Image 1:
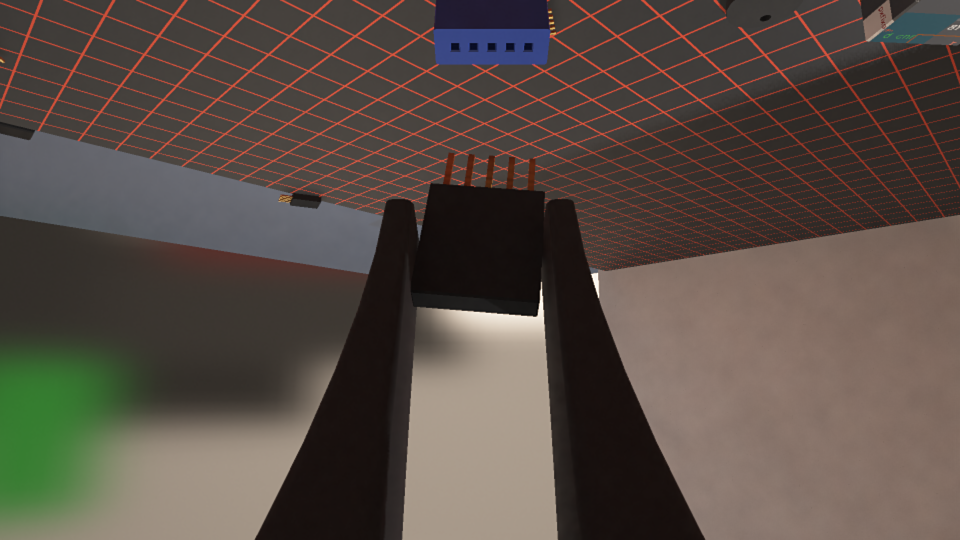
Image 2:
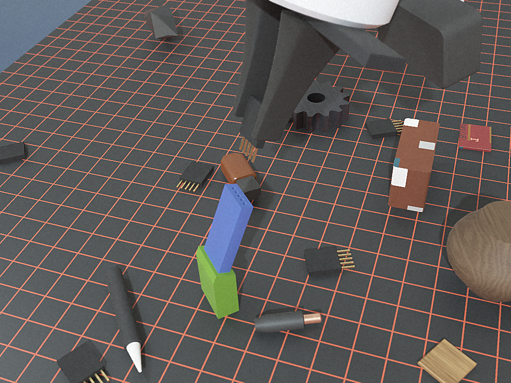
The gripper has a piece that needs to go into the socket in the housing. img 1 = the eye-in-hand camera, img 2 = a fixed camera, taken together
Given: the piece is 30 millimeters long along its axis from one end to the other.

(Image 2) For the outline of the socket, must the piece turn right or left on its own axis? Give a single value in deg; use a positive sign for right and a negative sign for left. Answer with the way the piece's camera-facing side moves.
0
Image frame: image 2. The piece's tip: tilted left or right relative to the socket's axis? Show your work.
Tip at x=246, y=155
20 mm back along its center line: x=256, y=120
If it were straight, that would be at x=257, y=121
The difference has a component of 1.5 px left
At about 2.0 px/mm, that's 1.5 / 2.0 = 0.8 mm
Its tail end leans asin(0.8 / 20) = 2° that way, so its tip points right
Answer: right
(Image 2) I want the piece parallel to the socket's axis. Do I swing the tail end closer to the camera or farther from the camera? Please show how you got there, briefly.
If it were straight, the piece would be seen about 63° from end-on
It's seen about 68° from end-on
Its tail end leans 68 - 63 = 5° farther from the camera, so its tip points closer to the camera
Answer: closer
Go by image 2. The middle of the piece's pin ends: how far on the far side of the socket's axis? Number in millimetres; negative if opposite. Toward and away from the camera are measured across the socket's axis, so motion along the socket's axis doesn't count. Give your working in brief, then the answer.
Image 2: tip at x=246, y=155, socket at x=238, y=195
Image 1: tip at x=491, y=157, socket at x=491, y=47
Let g be the gap along the axis, d the offset away from image 2's camera, and s the offset to the right in image 2
s ≈ -3.2 mm
In image 2 it looks 20.6 mm out along the axis: 0.86 g + 0.52 d = 20.6
In image 1 it looks 17.8 mm out along the axis: 0.58 g - 0.49 d - 0.65 s = 17.8
Solving: g = 25.3 mm, d = -2.2 mm
Answer: -2.2
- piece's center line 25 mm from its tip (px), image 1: x=477, y=277
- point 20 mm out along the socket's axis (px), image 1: x=492, y=119
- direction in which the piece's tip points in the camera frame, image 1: [0.10, -0.82, 0.56]
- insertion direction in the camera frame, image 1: [0.00, -0.84, 0.55]
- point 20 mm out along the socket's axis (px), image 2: x=249, y=164
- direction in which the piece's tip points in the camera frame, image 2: [-0.27, 0.87, 0.42]
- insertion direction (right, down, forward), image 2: [-0.29, 0.81, 0.50]
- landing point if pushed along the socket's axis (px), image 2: x=232, y=195
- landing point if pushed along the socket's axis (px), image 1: x=490, y=63
